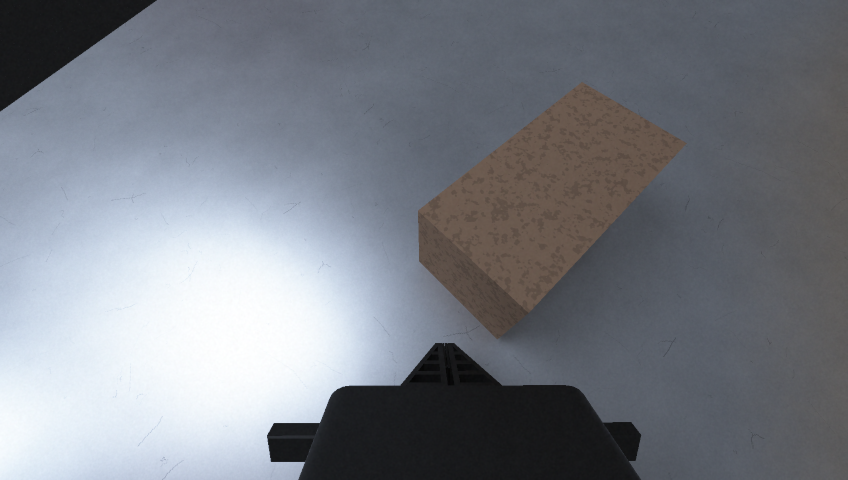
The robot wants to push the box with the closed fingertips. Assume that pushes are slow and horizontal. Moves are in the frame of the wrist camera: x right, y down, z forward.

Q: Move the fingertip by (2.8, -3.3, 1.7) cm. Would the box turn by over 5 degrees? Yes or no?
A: No

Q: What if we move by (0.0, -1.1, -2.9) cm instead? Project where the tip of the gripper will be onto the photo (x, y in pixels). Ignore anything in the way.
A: (449, 356)

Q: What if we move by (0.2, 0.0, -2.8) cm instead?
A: (453, 384)

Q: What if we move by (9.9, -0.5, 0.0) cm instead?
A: (657, 346)
